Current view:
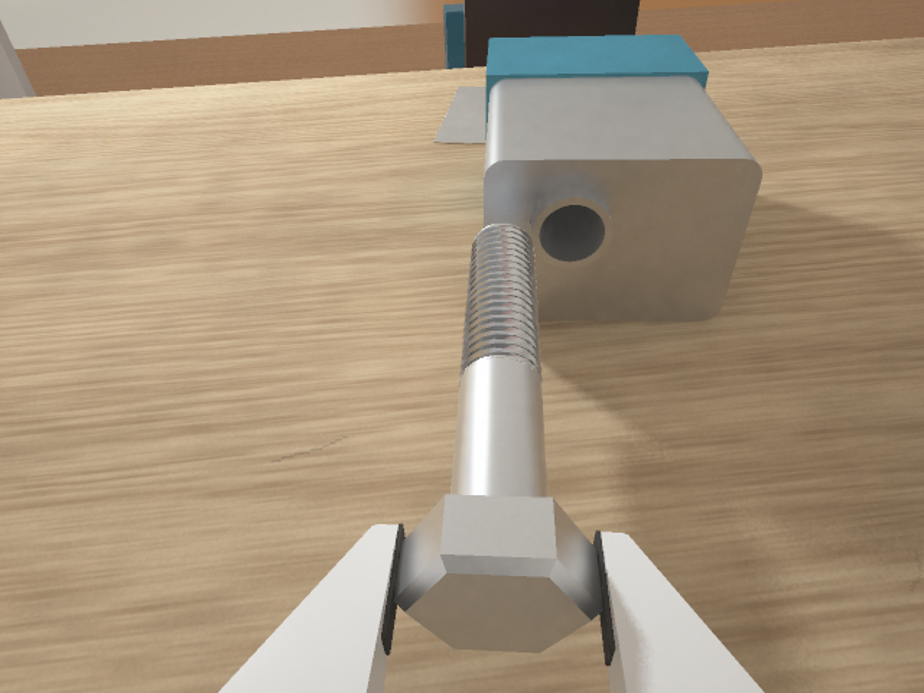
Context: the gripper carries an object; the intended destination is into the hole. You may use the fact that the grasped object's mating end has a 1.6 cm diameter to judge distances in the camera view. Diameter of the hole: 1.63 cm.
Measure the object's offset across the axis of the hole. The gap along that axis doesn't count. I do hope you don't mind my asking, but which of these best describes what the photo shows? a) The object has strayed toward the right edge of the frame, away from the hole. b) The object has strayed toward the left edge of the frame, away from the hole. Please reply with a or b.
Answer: b
